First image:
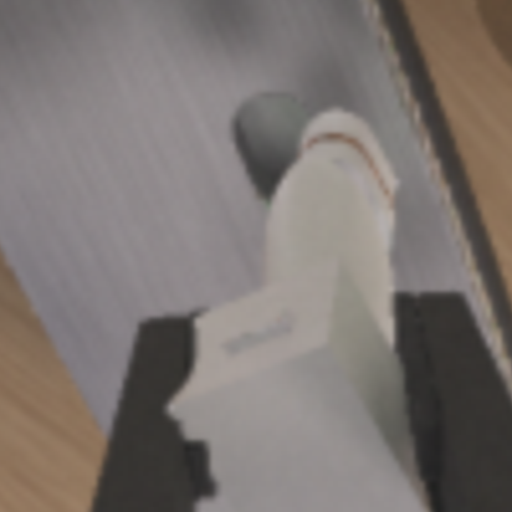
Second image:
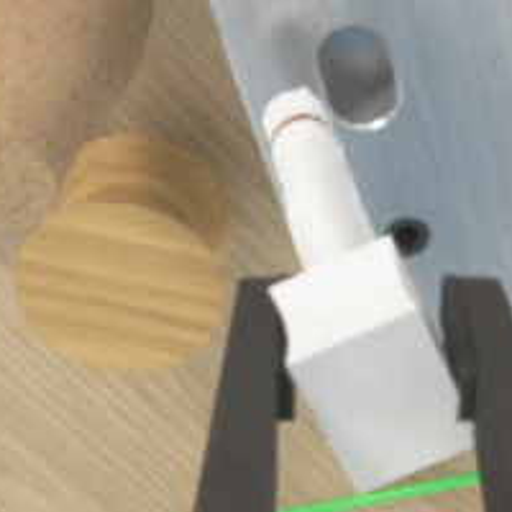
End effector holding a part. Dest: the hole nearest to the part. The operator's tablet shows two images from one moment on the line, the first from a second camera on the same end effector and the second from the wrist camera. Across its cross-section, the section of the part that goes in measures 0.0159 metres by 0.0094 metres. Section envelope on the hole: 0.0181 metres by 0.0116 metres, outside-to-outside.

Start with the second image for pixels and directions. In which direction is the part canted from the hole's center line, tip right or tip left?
Left
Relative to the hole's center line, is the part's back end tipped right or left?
Right
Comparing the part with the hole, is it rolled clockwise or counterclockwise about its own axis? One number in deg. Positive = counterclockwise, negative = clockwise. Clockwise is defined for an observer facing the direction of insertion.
7
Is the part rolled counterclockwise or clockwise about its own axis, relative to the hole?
Counterclockwise
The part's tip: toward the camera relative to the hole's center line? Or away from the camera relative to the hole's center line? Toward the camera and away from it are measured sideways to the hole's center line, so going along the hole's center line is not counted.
Away
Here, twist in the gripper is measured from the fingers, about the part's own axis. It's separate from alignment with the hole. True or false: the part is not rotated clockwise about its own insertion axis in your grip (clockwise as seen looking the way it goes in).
True
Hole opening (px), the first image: (281, 153)
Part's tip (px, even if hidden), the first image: (349, 161)
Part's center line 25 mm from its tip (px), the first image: (337, 248)
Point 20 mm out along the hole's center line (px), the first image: (282, 208)
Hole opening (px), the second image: (357, 78)
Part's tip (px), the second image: (302, 133)
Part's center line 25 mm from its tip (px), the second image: (328, 216)
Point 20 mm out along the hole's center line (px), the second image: (366, 141)
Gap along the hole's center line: 12.5 mm
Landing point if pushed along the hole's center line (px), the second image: (299, 94)
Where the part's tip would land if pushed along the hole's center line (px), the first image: (344, 129)
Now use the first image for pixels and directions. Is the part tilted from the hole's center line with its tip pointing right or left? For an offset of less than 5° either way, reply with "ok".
Right
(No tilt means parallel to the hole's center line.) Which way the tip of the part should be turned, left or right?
It should be turned to the left.
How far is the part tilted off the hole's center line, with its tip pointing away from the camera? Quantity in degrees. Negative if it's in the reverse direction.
-2
